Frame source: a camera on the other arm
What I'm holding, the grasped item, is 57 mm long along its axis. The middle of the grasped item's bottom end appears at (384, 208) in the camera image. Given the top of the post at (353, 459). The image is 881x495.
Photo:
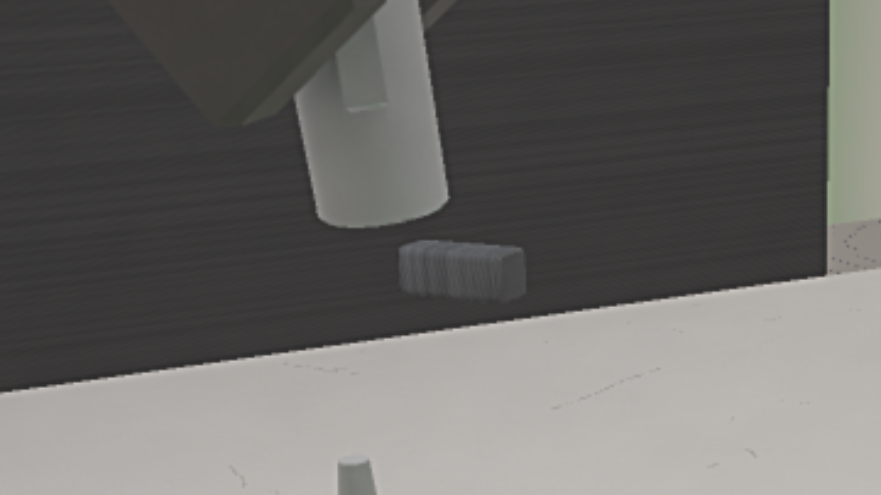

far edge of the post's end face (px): (353, 455)
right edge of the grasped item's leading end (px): (448, 198)
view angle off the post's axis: 72.7°
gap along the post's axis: 21.6 mm
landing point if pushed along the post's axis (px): (404, 416)
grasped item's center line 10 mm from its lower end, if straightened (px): (373, 103)

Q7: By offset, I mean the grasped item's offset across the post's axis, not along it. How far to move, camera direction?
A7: 13.7 mm toward the camera.

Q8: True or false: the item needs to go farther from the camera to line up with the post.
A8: False

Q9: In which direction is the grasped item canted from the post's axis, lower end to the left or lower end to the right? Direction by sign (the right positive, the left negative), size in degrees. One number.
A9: +4.6

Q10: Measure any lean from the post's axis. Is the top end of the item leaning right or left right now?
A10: Left

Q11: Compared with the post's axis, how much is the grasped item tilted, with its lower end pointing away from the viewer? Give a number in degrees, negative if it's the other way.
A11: +5.6

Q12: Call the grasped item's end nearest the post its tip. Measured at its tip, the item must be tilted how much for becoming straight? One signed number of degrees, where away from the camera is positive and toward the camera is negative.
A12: -5.6°
